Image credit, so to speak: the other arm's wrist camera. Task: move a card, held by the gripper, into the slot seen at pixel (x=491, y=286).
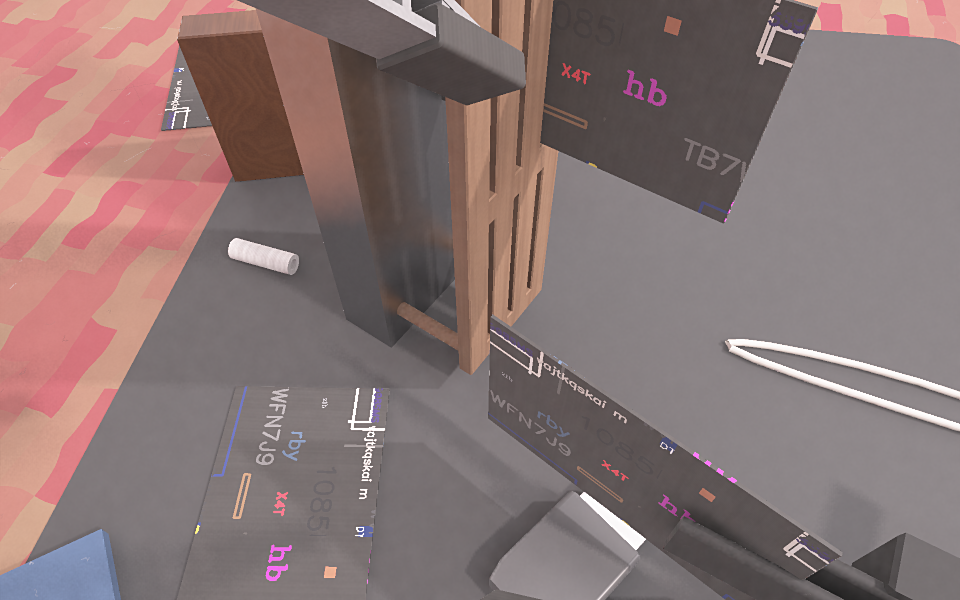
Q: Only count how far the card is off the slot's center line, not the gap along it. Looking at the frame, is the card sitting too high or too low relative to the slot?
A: Too low

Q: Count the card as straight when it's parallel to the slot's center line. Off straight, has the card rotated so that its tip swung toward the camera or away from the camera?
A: Away from the camera

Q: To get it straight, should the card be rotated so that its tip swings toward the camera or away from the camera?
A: Toward the camera

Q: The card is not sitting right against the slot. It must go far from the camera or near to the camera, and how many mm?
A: Far from the camera, by 11.2 mm.

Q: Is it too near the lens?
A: Yes

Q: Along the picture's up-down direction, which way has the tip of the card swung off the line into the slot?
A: Upward

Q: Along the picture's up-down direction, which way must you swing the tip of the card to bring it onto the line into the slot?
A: Downward
